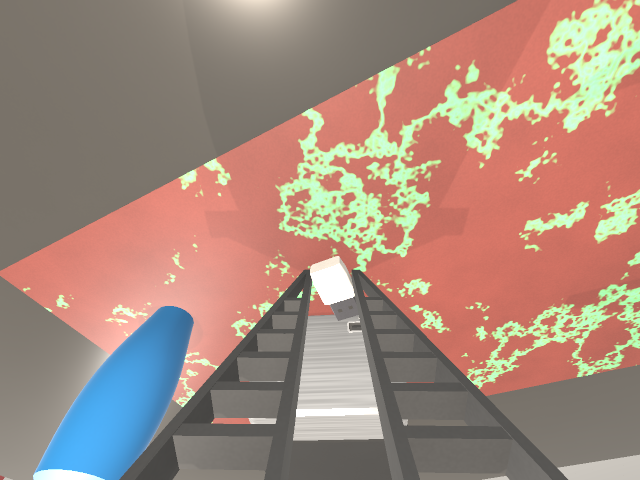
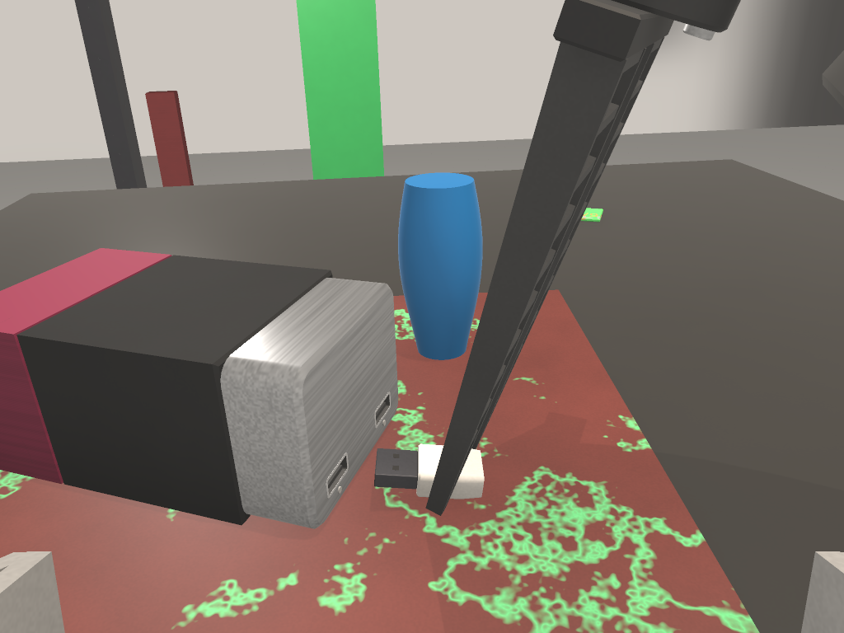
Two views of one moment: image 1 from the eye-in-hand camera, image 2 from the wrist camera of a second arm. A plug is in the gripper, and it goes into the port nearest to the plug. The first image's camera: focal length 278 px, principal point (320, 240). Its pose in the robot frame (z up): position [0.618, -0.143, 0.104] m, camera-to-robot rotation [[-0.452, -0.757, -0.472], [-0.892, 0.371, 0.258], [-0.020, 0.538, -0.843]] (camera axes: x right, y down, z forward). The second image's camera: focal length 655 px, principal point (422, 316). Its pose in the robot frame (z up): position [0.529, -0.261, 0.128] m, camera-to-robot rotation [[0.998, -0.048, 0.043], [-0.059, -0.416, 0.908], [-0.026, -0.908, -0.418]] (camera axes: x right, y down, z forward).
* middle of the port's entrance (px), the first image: (361, 326)
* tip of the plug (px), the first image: (349, 314)
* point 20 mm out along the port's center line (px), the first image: (361, 296)
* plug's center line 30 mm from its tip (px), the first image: (324, 264)
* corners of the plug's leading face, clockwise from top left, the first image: (337, 315), (361, 307), (361, 314), (337, 321)
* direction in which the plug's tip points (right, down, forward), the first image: [0.40, 0.83, 0.39]
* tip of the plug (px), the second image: (375, 466)
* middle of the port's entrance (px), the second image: (337, 474)
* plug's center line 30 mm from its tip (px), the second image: (479, 473)
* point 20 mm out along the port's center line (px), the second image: (404, 488)
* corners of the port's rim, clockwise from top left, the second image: (346, 454), (347, 468), (328, 495), (327, 481)
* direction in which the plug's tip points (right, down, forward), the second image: [-1.00, -0.07, -0.04]
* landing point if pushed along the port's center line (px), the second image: (345, 461)
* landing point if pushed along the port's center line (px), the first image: (350, 327)

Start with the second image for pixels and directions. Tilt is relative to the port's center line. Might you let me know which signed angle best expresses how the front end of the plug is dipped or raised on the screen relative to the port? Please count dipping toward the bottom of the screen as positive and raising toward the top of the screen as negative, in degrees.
+7°

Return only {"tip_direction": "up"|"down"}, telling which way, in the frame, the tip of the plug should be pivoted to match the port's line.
{"tip_direction": "up"}

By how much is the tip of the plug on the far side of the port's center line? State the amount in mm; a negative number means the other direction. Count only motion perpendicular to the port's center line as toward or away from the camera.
3.9

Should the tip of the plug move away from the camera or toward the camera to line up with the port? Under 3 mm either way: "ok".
toward

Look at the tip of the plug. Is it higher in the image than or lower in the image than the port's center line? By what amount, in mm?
higher, 4.1 mm

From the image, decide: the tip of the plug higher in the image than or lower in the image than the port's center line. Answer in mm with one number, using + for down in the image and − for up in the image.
-4.1

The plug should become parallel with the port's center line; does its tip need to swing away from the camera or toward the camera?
away

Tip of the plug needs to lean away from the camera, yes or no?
Yes

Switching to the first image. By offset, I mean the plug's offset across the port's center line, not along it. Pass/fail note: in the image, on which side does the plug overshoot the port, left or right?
Left

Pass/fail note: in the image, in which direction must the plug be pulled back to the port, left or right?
Right
